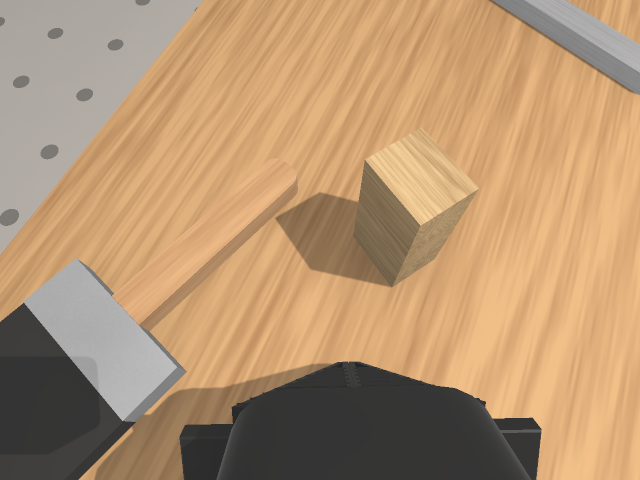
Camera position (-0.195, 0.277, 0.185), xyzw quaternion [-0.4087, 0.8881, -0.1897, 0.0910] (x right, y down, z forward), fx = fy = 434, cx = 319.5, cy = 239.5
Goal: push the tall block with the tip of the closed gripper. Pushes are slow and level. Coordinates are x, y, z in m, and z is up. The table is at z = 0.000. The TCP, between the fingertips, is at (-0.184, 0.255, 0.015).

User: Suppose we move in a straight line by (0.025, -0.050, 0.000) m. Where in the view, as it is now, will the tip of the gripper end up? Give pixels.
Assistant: (396, 243)

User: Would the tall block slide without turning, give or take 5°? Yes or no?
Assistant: No
